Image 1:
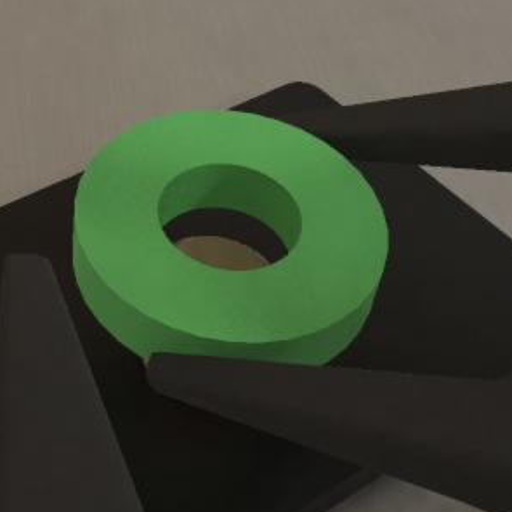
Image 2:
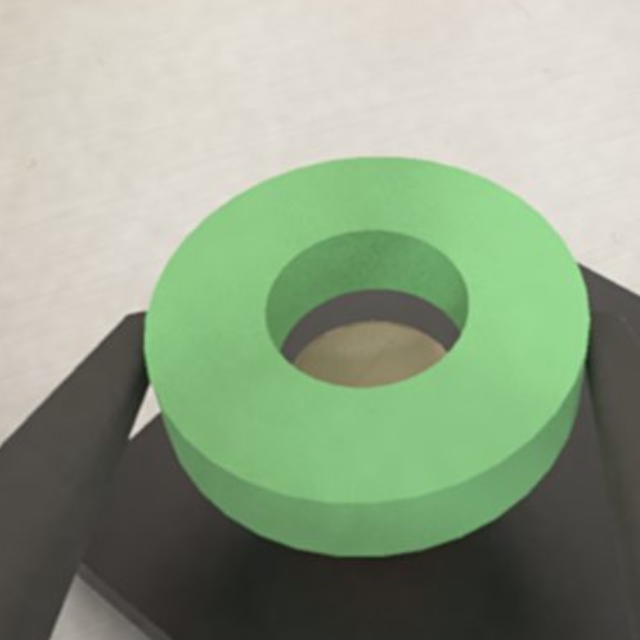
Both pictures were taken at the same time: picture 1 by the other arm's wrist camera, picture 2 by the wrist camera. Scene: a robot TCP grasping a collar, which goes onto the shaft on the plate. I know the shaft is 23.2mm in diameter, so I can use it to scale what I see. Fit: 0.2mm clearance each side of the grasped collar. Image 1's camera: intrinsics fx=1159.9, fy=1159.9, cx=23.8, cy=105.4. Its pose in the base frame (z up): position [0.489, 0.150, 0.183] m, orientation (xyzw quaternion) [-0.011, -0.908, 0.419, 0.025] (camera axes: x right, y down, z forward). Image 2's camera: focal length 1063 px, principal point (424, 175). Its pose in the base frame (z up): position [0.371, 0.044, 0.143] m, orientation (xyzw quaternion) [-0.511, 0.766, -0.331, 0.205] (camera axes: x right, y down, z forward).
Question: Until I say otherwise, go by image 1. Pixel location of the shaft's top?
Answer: (217, 276)
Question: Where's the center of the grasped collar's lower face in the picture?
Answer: (221, 258)
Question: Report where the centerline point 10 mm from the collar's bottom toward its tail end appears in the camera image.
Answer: (228, 219)
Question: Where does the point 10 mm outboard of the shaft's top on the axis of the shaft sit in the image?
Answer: (225, 237)
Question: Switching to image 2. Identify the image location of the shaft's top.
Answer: (373, 384)
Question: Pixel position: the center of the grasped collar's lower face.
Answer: (372, 361)
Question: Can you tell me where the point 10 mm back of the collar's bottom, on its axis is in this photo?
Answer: (367, 309)
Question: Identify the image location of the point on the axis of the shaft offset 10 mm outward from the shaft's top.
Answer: (372, 335)
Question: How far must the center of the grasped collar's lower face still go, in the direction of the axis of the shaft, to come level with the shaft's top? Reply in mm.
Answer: 4.8 mm
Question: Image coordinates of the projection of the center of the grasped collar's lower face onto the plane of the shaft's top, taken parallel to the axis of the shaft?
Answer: (373, 384)
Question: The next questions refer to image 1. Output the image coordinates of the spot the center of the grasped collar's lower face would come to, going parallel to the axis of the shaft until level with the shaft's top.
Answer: (217, 277)
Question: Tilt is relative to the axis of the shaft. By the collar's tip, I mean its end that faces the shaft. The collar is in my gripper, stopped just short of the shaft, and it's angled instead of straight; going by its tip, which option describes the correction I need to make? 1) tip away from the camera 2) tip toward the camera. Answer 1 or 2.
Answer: 2
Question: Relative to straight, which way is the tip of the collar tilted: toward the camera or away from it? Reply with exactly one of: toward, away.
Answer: away
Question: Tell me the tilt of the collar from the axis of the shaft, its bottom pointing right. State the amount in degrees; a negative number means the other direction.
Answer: 1
